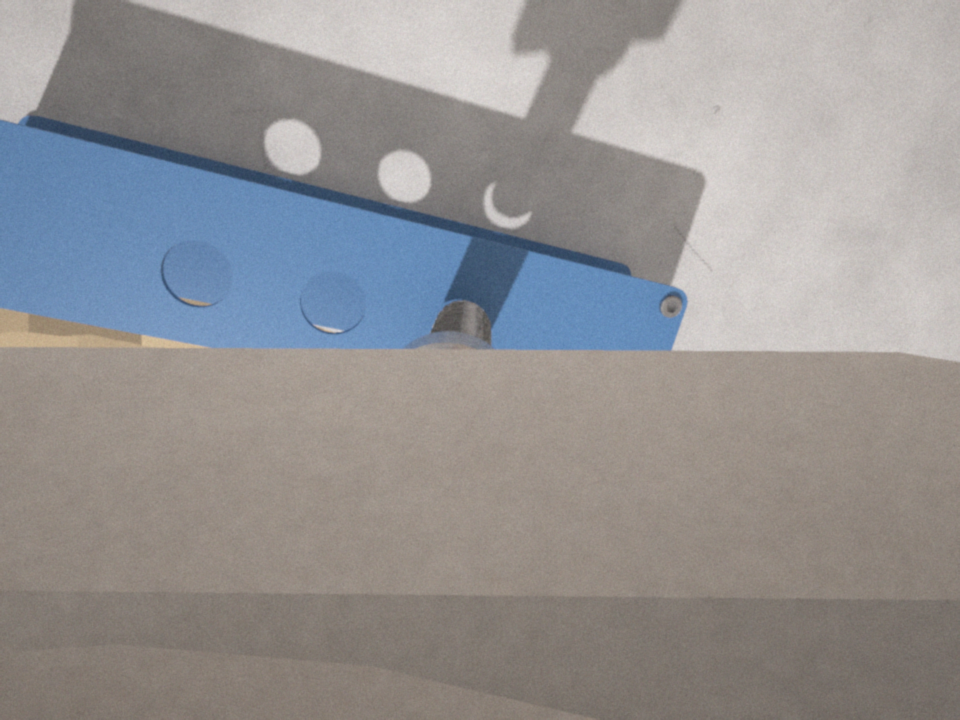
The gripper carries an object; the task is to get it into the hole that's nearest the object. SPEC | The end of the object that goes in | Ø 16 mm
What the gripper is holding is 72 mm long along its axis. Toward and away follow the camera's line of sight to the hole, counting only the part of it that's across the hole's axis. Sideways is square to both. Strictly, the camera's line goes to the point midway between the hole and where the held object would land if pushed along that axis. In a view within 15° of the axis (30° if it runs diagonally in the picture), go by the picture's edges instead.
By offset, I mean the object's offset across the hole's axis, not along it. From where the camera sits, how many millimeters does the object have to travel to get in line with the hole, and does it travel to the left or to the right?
1.4 mm, to the left

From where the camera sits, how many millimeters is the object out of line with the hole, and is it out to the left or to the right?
1.4 mm, to the right

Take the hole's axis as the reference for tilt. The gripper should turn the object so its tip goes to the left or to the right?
So the tip goes to the left.

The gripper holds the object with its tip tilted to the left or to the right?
The tip is tilted to the right.

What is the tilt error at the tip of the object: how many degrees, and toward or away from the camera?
7° away from the camera
